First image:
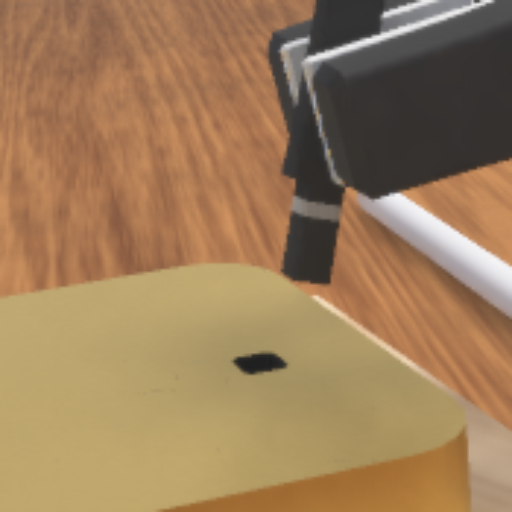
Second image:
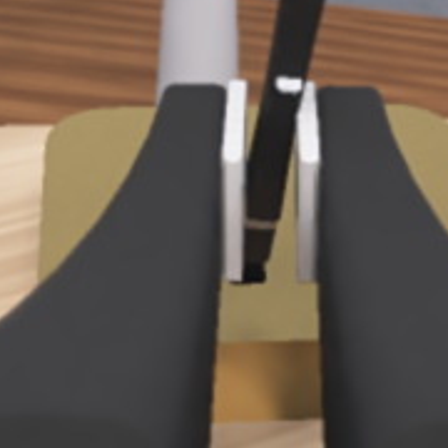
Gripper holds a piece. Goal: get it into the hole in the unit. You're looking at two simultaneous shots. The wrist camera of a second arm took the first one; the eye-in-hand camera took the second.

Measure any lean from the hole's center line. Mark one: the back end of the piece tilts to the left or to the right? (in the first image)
right
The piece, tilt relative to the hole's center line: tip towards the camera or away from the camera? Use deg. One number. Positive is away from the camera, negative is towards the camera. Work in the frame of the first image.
-9.2
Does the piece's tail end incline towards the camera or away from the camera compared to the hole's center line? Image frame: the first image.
away
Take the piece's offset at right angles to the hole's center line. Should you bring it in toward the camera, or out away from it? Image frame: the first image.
In toward the camera
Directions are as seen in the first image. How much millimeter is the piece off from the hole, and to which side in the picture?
5.2 mm to the right
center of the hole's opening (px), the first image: (259, 363)
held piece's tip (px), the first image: (305, 278)
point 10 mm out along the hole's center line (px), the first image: (252, 267)
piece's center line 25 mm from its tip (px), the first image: (344, 36)
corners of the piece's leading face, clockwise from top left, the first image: (278, 271), (317, 277), (332, 286), (292, 280)
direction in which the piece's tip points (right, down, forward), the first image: [-0.17, 0.99, -0.03]
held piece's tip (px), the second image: (251, 248)
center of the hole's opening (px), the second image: (245, 271)
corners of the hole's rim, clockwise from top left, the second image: (224, 260), (263, 259), (267, 283), (227, 284)
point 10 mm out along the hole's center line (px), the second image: (249, 205)
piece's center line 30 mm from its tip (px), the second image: (287, 68)
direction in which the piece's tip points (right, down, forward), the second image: [-0.11, 0.65, 0.76]
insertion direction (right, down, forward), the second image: [-0.03, 0.83, 0.56]
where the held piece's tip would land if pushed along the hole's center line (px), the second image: (249, 301)
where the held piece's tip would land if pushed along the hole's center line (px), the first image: (310, 353)
